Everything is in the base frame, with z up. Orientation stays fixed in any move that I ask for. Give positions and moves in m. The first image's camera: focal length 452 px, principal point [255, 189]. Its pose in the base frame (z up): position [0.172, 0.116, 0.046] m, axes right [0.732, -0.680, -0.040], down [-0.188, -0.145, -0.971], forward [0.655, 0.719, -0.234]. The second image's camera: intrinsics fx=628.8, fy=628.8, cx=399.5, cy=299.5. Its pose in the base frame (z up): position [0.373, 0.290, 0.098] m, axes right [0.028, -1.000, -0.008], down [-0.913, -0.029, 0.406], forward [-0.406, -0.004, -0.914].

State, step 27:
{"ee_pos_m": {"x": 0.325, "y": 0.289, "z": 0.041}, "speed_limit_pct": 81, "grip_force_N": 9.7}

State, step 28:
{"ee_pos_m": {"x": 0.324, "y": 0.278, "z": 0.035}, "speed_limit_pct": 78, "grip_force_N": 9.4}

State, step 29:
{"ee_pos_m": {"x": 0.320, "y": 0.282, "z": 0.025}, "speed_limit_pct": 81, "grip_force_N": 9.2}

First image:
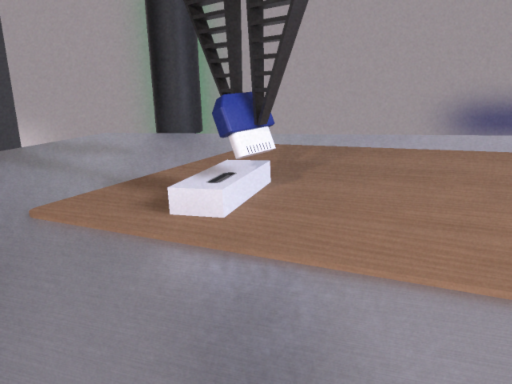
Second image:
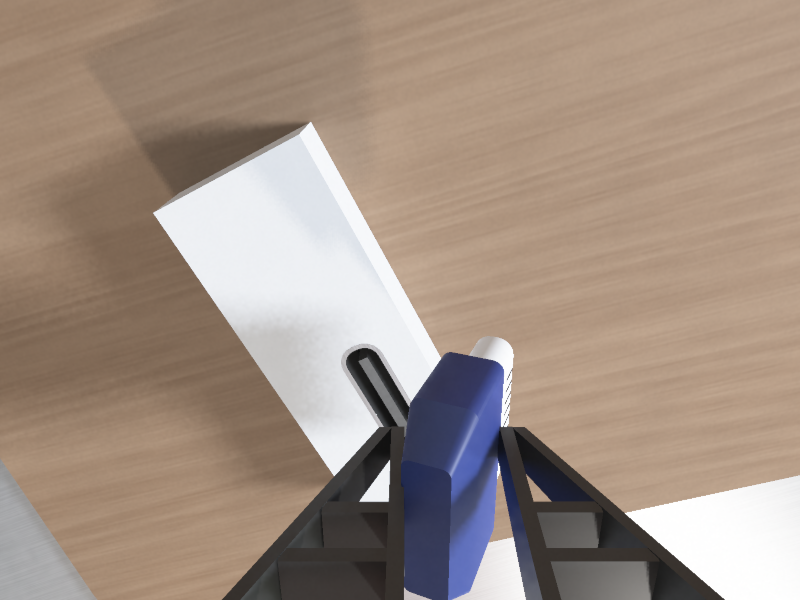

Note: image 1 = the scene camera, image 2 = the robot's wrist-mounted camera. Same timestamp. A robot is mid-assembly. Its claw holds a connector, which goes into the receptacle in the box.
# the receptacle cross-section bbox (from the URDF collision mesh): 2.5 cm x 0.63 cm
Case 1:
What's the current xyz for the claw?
{"x": 0.320, "y": 0.282, "z": 0.025}
